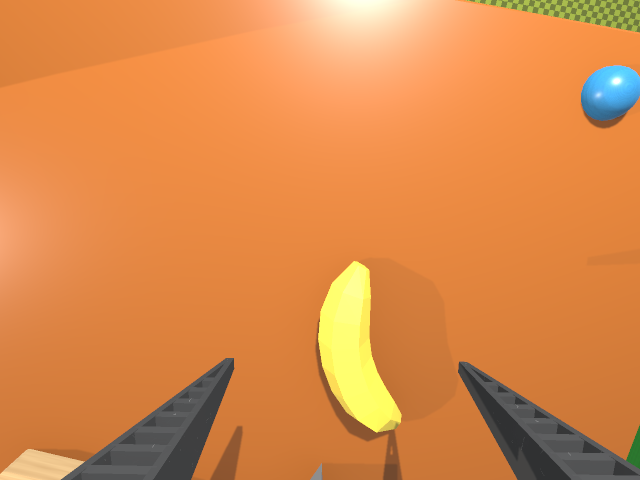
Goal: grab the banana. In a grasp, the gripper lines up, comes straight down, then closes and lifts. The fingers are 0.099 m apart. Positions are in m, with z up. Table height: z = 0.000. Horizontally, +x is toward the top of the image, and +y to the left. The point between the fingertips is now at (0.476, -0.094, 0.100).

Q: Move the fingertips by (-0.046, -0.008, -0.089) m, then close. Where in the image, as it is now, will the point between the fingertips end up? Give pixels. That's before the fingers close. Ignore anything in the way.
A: (349, 357)

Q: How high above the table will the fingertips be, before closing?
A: 0.011 m

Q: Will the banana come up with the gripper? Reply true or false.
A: true

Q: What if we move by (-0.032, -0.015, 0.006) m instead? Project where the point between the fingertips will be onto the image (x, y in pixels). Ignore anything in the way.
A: (380, 440)

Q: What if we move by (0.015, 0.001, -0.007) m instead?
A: (344, 326)

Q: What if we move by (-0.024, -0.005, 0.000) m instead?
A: (355, 414)

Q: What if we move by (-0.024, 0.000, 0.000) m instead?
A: (345, 414)
